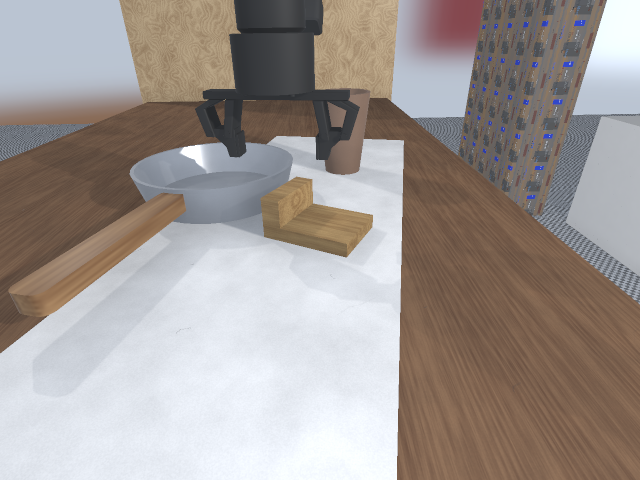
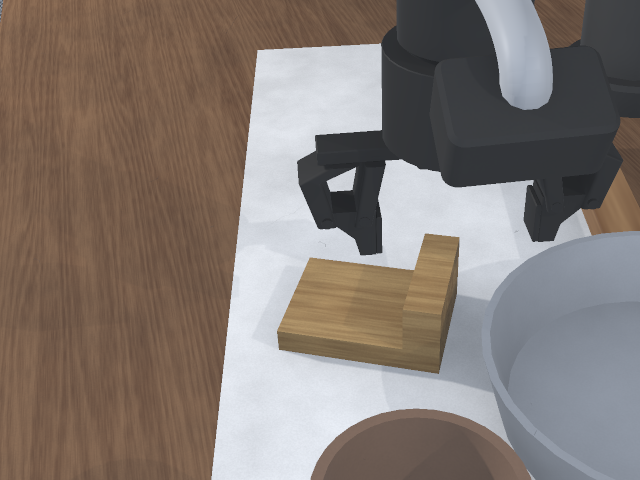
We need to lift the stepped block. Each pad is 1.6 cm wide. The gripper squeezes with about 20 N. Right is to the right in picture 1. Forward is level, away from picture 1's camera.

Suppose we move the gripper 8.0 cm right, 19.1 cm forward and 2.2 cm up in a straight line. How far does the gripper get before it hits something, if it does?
About 13.8 cm
